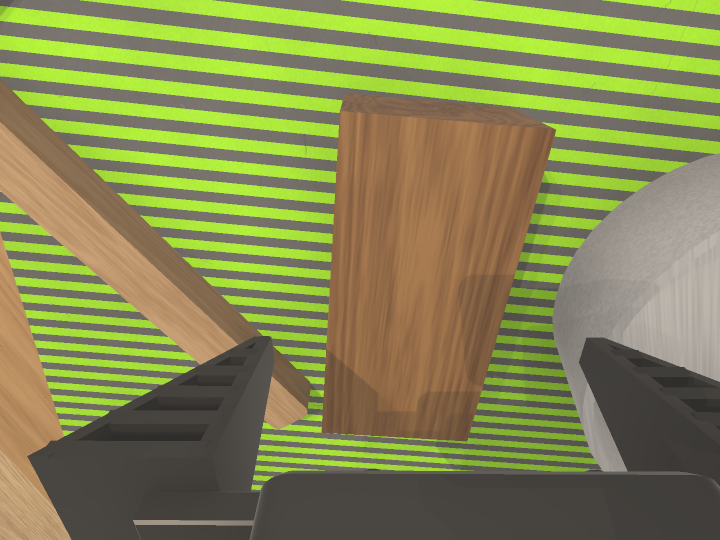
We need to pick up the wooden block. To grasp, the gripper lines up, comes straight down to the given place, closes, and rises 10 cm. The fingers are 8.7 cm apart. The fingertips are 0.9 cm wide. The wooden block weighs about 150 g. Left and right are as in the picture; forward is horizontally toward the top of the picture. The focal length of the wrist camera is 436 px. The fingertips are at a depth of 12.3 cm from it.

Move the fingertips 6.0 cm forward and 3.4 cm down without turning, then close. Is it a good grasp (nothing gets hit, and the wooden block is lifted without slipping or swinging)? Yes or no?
Yes

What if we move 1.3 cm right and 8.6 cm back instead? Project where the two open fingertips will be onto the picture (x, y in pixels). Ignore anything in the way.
(329, 531) and (561, 532)

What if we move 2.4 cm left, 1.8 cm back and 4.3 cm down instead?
(236, 315) and (460, 316)
